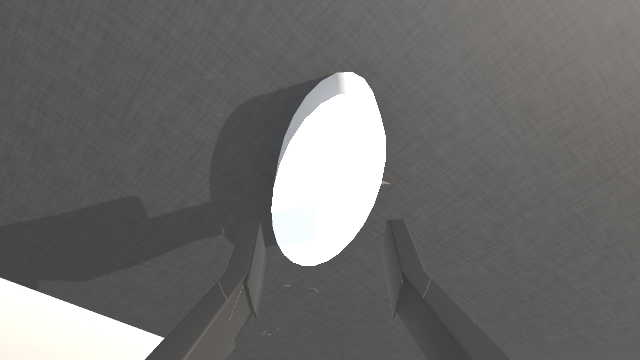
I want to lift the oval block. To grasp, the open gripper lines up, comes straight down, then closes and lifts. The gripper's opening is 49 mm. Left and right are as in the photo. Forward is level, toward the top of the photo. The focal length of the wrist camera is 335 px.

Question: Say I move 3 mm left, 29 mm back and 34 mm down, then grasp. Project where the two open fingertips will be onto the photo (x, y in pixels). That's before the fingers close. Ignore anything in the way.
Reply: (271, 230) and (362, 229)

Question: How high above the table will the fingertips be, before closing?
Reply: 10 mm

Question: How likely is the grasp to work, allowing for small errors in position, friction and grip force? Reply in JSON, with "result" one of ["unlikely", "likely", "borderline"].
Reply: {"result": "likely"}

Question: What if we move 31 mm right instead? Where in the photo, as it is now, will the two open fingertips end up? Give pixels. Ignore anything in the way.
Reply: (338, 240) and (459, 239)

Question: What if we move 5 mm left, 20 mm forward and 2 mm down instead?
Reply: (245, 201) and (375, 199)

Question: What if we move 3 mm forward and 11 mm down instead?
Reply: (266, 216) and (380, 214)

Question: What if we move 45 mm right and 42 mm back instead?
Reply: (365, 300) and (466, 299)
